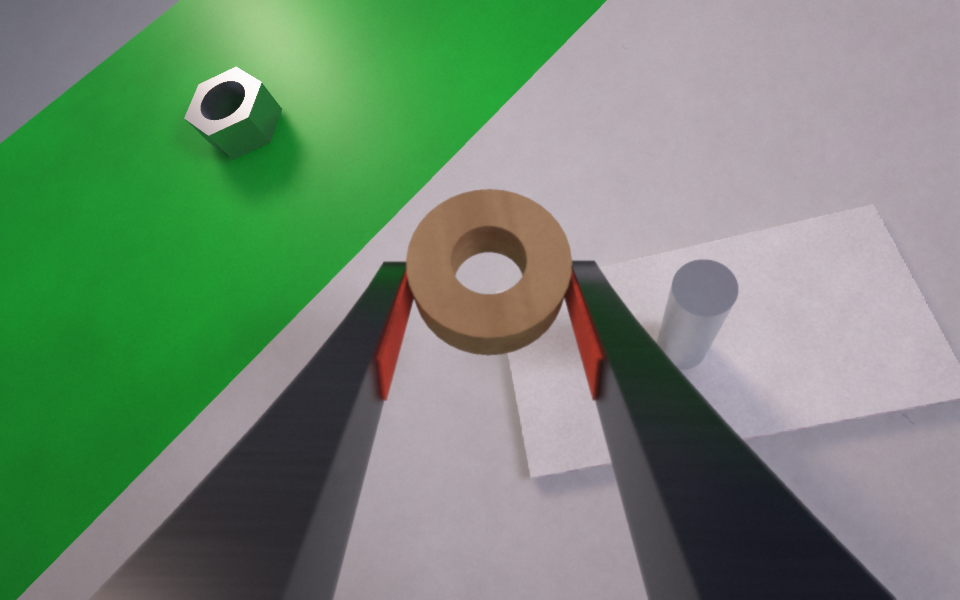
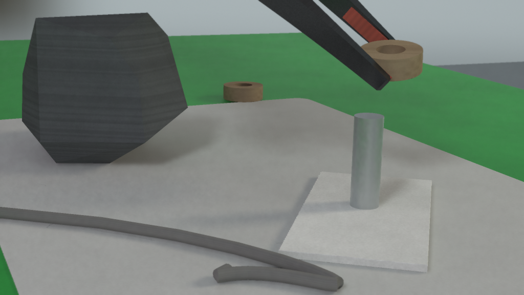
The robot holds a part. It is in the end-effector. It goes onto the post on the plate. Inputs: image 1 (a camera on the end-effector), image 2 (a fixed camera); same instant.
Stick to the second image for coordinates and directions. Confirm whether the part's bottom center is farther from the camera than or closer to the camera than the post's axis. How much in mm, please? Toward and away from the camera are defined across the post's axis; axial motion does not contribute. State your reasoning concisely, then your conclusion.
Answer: The second image: bottom at (390, 70), post at (369, 115)
The first image: bottom at (488, 283), post at (704, 287)
Let g be the gap along the axis, d the offset away from the second image's camera, and s the offset to the right in the second image
s ≈ 7.5 mm
In the second image it looks 19.8 mm out along the axis: 0.98 g + 0.21 d = 19.8
In the first image it looks -33.8 mm across the axis (right is positive): -0.77 d - 0.64 s = -33.8
Solving: g = 12.1 mm, d = 37.7 mm
Answer: 37.7 mm farther

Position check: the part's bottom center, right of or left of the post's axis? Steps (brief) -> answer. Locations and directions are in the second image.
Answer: Bottom at (390, 70), post at (369, 115)
Gap along the axis ≈ 12.2 mm
Pushed straight on, it lands at (388, 98)
Its miss has a component of 18.4 px right
Scale that way ≈ 2.46 px/mm
Offset = 18.4 / 2.46 = 7.5 mm
Answer: right

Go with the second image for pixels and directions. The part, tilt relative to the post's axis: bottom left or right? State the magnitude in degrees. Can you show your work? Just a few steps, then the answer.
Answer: Bottom at (390, 70)
10 mm back along its center line: (390, 48)
If it were straight, that would be at (391, 47)
The difference has a component of 1.0 px left
At about 2.38 px/mm, that's 1.0 / 2.38 = 0.4 mm
Its top leans asin(0.4 / 10) = 2° that way, so its bottom points right
Answer: 2° right

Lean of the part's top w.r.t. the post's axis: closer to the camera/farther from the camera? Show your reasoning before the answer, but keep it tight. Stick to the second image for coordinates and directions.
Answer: If it were straight, the part would be seen about 81° from end-on
It's seen about 70° from end-on
Its top leans 81 - 70 = 11° closer to the camera, so its bottom points farther from the camera
Answer: closer
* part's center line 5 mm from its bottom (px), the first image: (488, 271)
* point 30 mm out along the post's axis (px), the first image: (739, 199)
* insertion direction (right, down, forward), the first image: [0.21, 0.38, 0.90]
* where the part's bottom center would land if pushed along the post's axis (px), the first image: (500, 308)
